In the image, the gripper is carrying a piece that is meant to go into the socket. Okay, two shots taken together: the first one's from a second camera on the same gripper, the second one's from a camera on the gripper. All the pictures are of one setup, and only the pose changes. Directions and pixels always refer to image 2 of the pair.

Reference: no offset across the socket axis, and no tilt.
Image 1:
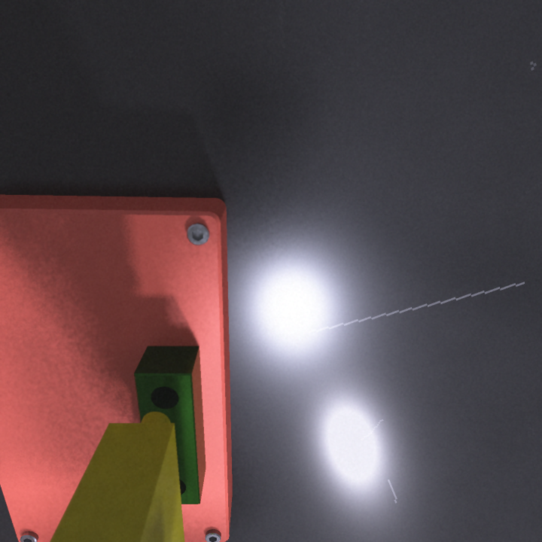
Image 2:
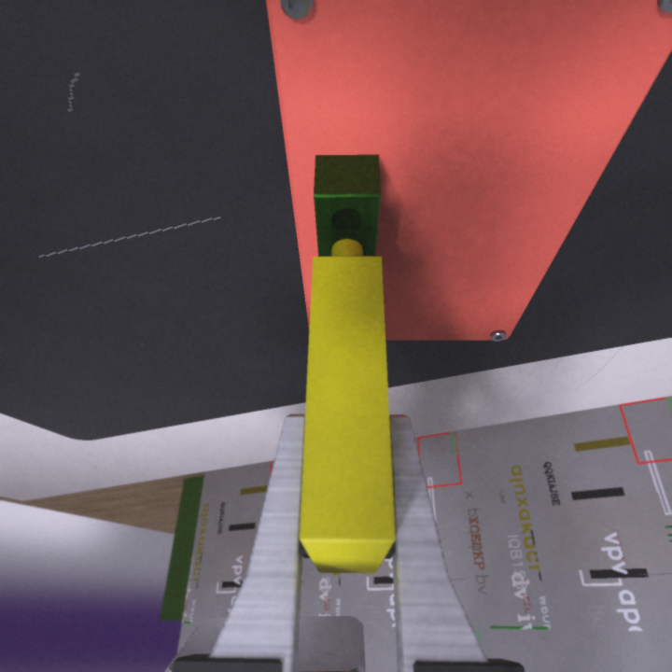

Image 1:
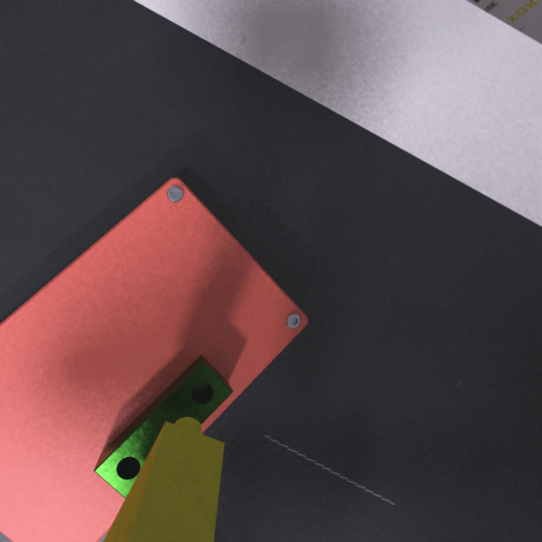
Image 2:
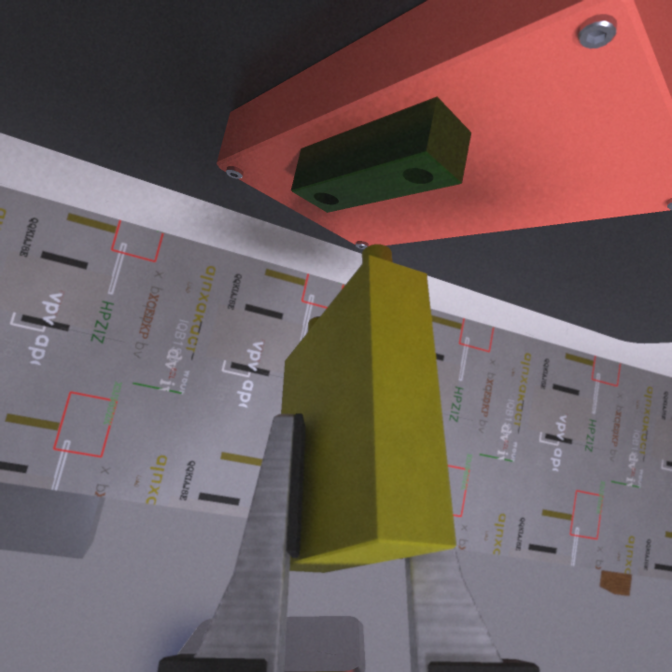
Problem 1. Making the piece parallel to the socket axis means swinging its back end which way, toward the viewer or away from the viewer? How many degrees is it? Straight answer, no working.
24° away
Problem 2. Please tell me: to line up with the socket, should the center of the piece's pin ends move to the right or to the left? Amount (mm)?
0.0 mm
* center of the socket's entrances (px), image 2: (367, 188)
